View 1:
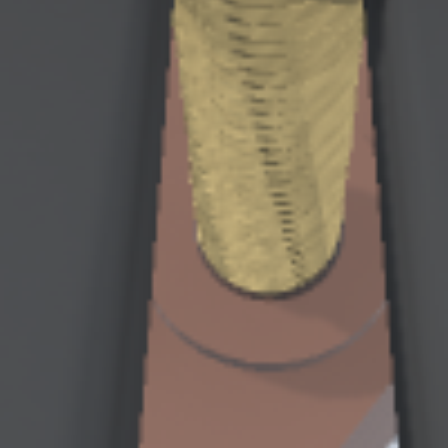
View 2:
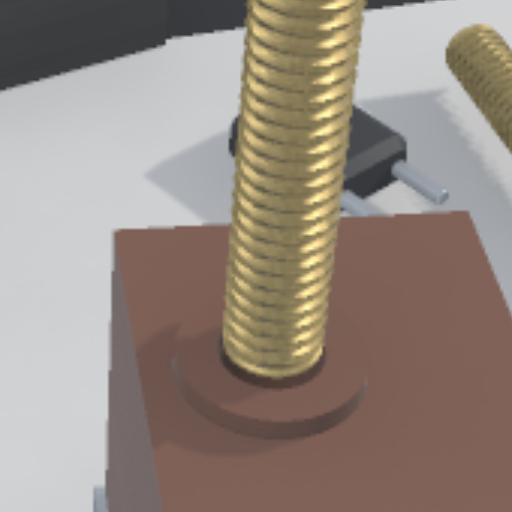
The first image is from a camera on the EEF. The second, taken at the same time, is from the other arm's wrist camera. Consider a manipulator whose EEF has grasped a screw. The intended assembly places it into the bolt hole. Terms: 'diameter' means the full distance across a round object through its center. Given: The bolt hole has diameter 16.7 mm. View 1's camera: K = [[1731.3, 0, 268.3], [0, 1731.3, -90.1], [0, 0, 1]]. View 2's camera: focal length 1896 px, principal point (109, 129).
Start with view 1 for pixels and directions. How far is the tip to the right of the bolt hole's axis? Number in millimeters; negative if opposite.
-0.1

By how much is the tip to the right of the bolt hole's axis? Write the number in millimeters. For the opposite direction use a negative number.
-0.1

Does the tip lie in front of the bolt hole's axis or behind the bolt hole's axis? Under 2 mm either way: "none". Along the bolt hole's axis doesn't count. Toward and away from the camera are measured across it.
none
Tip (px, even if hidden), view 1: (268, 225)
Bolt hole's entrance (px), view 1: (269, 227)
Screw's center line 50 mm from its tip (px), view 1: (269, 51)
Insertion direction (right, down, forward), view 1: [0.00, 0.46, 0.89]
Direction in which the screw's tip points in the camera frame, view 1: [0.00, 0.46, 0.89]
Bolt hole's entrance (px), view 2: (272, 351)
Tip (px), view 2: (272, 344)
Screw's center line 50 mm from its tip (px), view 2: (298, 79)
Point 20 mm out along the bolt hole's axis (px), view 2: (282, 252)
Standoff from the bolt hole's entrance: 1.1 mm
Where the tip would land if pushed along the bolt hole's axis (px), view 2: (271, 350)
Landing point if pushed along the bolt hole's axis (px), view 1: (268, 228)
